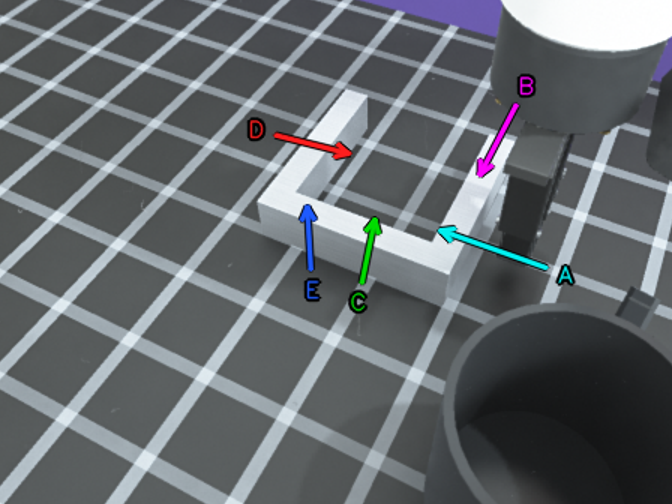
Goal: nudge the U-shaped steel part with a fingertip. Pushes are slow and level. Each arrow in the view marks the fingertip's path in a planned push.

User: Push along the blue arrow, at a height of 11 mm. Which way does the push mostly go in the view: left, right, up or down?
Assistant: up

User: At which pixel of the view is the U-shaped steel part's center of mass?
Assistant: (381, 201)

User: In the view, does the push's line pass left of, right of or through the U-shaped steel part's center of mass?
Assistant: Left of it

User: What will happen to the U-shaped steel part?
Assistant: It slides, and turns clockwise by about 20° (seen from above).
